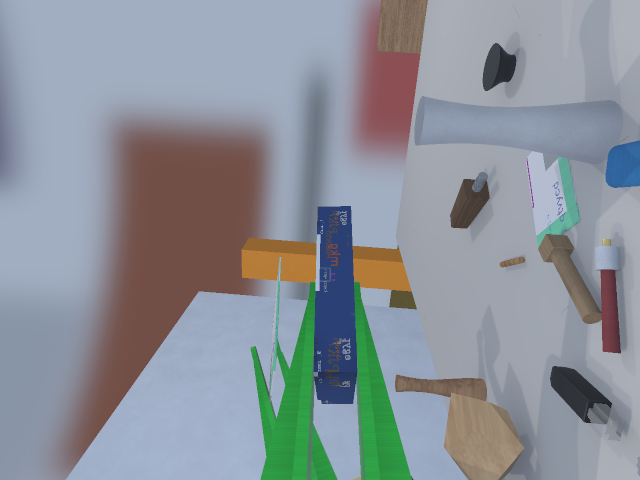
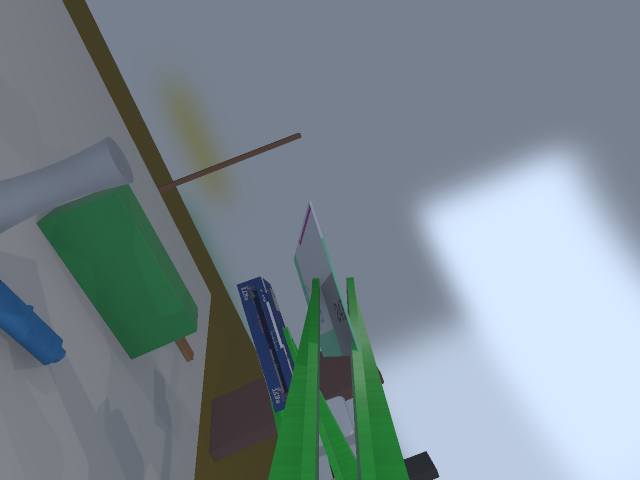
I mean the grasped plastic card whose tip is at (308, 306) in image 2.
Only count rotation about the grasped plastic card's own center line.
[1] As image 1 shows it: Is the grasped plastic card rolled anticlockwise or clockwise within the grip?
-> Clockwise
